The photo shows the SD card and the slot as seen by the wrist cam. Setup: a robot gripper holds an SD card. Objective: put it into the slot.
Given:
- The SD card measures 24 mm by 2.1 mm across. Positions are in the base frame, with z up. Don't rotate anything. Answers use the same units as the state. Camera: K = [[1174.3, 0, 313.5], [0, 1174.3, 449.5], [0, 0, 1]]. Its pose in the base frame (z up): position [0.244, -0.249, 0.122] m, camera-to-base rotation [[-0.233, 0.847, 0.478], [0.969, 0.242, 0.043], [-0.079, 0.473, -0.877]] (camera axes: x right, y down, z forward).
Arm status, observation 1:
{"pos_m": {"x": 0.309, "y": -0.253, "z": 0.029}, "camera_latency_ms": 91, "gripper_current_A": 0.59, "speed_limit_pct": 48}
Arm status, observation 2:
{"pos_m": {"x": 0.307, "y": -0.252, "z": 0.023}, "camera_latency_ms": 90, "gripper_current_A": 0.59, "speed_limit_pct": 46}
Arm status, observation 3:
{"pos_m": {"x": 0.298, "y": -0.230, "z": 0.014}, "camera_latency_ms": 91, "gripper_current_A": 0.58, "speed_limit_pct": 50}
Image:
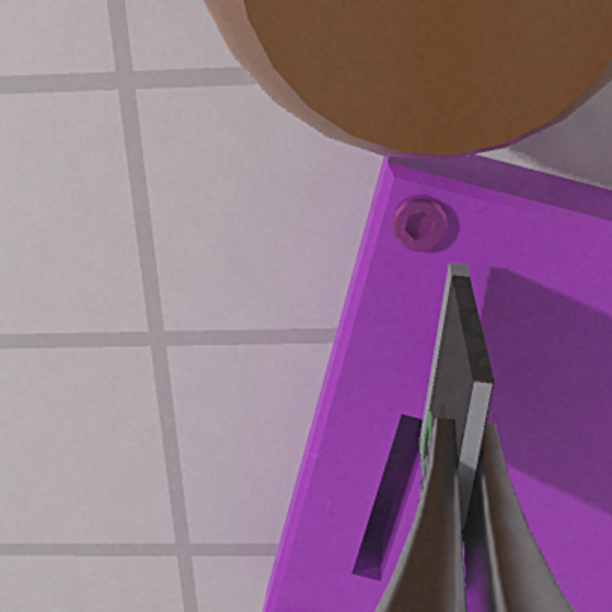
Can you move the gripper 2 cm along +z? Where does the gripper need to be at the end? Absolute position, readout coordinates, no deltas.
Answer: {"x": 0.298, "y": -0.230, "z": 0.034}
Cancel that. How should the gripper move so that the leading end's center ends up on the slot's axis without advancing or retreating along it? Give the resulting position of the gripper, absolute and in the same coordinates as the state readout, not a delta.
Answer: {"x": 0.322, "y": -0.230, "z": 0.014}
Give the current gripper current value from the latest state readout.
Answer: 0.58 A
